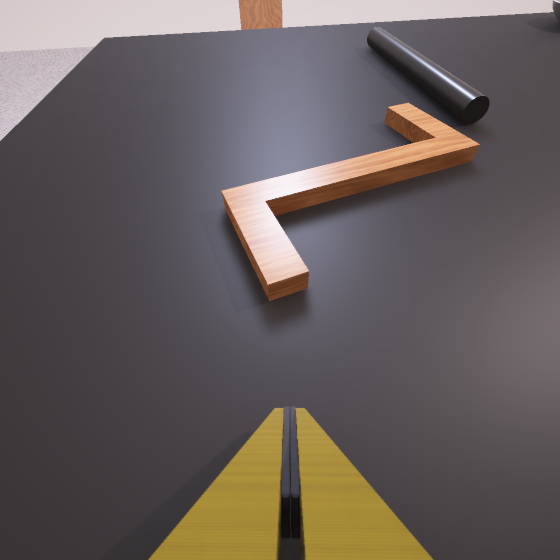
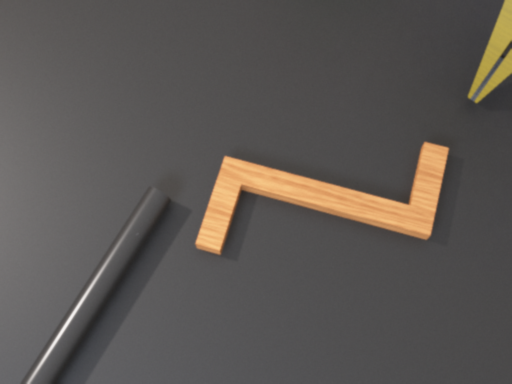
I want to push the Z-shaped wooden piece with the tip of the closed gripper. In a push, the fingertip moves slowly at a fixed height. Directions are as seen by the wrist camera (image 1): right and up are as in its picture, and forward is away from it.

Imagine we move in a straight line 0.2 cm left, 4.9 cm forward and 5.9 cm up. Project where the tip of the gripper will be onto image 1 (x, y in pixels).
[283, 252]

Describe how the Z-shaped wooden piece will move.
It slides, and turns clockwise by about 10° (seen from above).
